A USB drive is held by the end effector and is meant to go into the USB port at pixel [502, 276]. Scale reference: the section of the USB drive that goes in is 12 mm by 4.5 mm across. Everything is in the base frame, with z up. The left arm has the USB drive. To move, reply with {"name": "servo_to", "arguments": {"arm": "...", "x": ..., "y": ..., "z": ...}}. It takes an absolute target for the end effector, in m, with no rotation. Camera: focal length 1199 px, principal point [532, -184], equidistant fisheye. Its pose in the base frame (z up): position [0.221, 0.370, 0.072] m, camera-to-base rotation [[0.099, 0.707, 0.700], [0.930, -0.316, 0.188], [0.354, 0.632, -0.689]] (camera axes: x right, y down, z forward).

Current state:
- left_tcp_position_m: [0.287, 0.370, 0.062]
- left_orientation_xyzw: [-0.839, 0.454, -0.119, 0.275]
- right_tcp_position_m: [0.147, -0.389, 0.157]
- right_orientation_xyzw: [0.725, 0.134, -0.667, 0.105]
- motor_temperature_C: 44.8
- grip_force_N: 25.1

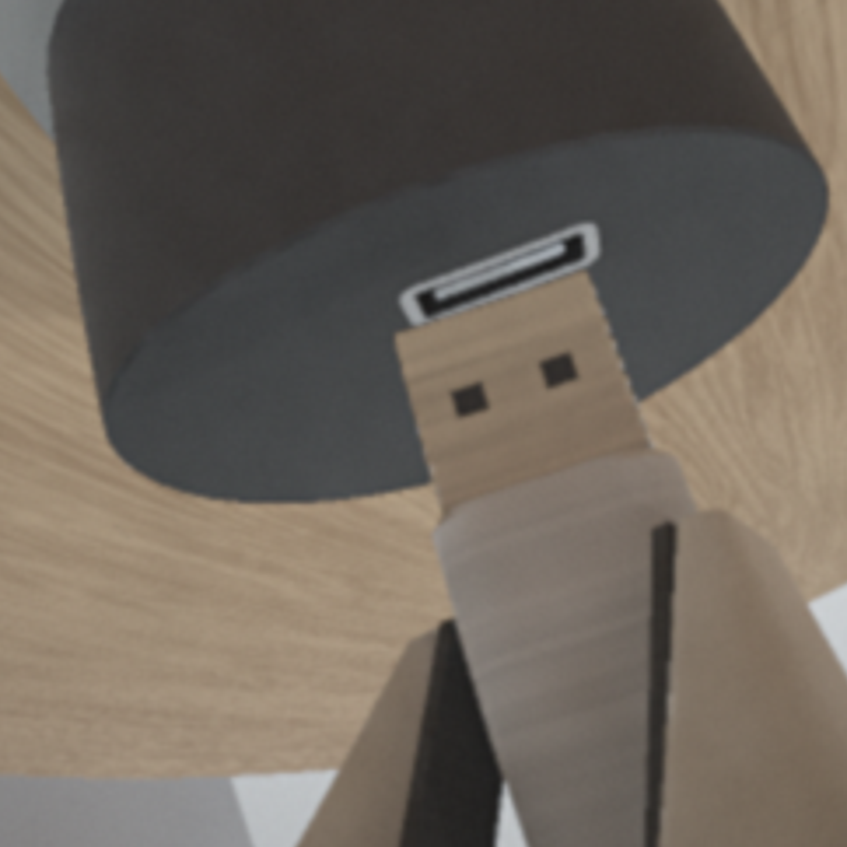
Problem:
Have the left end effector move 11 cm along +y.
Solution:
{"name": "servo_to", "arguments": {"arm": "left", "x": 0.287, "y": 0.480, "z": 0.062}}

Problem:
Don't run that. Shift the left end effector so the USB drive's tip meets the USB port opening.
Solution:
{"name": "servo_to", "arguments": {"arm": "left", "x": 0.297, "y": 0.372, "z": 0.055}}
